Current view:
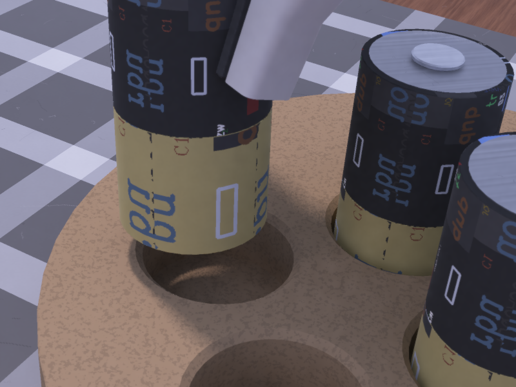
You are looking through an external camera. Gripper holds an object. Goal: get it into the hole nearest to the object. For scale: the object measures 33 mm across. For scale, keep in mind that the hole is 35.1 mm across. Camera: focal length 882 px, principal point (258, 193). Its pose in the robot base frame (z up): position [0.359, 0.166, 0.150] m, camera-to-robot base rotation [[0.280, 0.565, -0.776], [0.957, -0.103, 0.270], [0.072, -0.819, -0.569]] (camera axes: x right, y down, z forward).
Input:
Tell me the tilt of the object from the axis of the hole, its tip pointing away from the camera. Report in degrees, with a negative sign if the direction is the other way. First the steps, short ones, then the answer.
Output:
If it were straight, the object would be seen about 54° from end-on
It's seen about 57° from end-on
Its top leans 57 - 54 = 3° farther from the camera, so its tip points closer to the camera
=> -3
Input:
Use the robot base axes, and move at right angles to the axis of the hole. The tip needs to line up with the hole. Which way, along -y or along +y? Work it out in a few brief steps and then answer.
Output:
Move right ≈ 6.1 mm, along [0.26, 0.96, 0.00]
Move farther from the camera ≈ -0.2 mm, along [-0.96, 0.26, 0.00]
y: 6.1 × 0.96 + -0.2 × 0.26 = 5.8 mm
=> +y
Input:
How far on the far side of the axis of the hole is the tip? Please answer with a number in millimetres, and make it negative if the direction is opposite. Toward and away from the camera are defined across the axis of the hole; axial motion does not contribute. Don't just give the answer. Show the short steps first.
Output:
Tip at (193, 212), hole at (219, 248)
Gap along the axis ≈ 9.7 mm
Pushed straight in, it lands at (192, 246)
Its miss has a component of 0.4 px farther from the camera
Scale that way ≈ 2.7 px/mm
Offset = 0.4 / 2.7 = 0.1 mm
=> 0.1
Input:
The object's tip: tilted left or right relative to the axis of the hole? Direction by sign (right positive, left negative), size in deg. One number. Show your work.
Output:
Tip at (193, 212)
30 mm back along its center line: (193, 91)
If it were straight, that would be at (198, 94)
The difference has a component of 5.2 px left
At about 4.87 px/mm, that's 5.2 / 4.87 = 1.1 mm
Its top leans asin(1.1 / 30) = 2° that way, so its tip points right
=> 2
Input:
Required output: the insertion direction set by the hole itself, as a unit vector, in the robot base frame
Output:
[0.00, 0.00, -1.00]
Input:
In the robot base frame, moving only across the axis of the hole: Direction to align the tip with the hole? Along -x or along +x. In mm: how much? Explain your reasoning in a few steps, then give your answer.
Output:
Move right ≈ 6.1 mm, along [0.26, 0.96, 0.00]
Move farther from the camera ≈ -0.2 mm, along [-0.96, 0.26, 0.00]
x: 6.1 × 0.26 + -0.2 × -0.96 = 1.8 mm
=> +x, 1.8 mm
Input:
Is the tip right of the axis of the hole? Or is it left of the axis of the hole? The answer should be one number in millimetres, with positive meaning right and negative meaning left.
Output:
-6.1
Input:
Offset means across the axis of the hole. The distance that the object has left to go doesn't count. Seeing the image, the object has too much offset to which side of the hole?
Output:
The left
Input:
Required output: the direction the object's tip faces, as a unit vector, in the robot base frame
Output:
[0.05, 0.02, -1.00]
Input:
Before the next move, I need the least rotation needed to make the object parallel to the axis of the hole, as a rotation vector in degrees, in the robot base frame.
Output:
[-1, 3, 0]
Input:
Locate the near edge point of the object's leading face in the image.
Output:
(190, 255)
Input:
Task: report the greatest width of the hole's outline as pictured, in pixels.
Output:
152 px
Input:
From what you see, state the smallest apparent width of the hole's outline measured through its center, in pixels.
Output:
94 px
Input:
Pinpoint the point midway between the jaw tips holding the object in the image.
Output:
(191, 40)
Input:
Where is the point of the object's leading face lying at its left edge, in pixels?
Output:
(120, 211)
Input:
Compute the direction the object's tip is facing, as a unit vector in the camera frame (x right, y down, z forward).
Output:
[-0.04, 0.85, 0.53]
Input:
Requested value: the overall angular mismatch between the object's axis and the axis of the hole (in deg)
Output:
3°
